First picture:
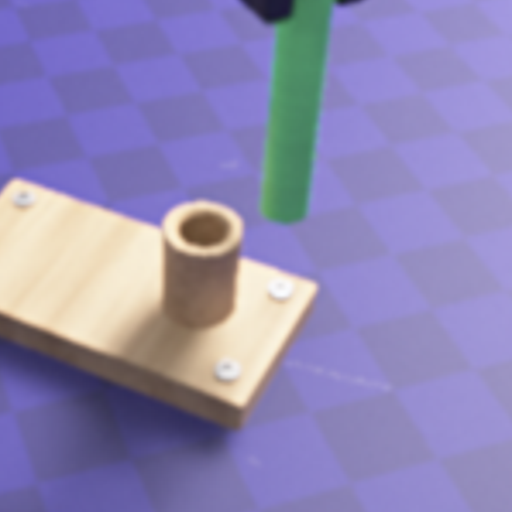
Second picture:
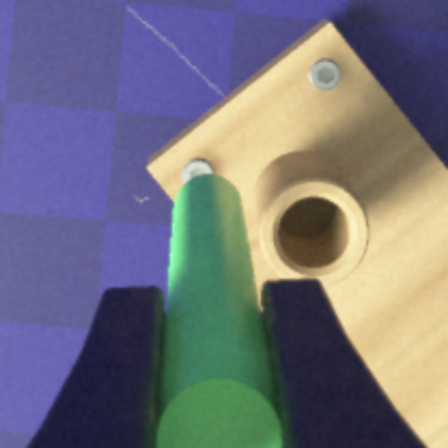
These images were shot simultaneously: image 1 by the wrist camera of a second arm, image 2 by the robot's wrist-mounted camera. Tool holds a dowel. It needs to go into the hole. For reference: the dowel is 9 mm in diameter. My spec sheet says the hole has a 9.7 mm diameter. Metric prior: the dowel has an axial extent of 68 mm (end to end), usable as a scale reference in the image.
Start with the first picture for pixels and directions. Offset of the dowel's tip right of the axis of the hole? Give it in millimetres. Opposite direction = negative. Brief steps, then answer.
Tip at (284, 208), hole at (202, 227)
Gap along the axis ≈ 3.3 mm
Pushed straight in, it lands at (282, 222)
Its miss has a component of 79.3 px right
Scale that way ≈ 5.48 px/mm
Offset = 79.3 / 5.48 = 14.5 mm
Final answer: +14.5

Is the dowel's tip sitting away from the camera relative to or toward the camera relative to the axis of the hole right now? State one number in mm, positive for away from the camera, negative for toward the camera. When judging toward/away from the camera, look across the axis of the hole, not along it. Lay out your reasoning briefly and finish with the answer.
The first picture: tip at (284, 208), hole at (202, 227)
The second picture: tip at (208, 207), hole at (314, 234)
Let g be the gap along the axis, d the offset away from the first picture's camera, and s the offset to the right in the first picture
s ≈ 14.5 mm
In the first picture it looks 4.3 mm out along the axis: 0.75 g + 0.66 d - 0.03 s = 4.3
In the second picture it looks -11.7 mm across the axis (right is positive): -0.78 d - 0.63 s = -11.7
Solving: g = 3.4 mm, d = 3.3 mm
Final answer: +3.3
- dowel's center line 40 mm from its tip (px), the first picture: (303, 20)
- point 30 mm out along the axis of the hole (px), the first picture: (209, 93)
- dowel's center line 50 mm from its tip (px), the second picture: (215, 350)
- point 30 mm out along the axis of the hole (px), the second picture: (343, 309)
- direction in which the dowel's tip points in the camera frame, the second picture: [-0.01, 0.00, 1.00]
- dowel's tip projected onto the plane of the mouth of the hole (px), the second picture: (208, 201)

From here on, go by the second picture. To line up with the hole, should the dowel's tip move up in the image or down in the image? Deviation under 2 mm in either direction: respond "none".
down

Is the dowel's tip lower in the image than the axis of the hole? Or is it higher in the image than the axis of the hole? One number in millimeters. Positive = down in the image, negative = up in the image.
-4.4
